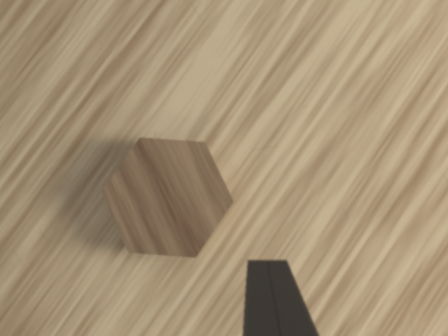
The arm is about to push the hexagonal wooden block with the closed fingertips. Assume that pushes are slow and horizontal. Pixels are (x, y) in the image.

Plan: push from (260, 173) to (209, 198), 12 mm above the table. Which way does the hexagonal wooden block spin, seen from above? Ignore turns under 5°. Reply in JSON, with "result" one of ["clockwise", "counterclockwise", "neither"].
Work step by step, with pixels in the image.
In the image, it goes mostly left.
The center of mass is at (169, 196).
The push's line passes below the center of mass.
Pushing left, below the center of mass, turns it clockwise.
Answer: {"result": "clockwise"}
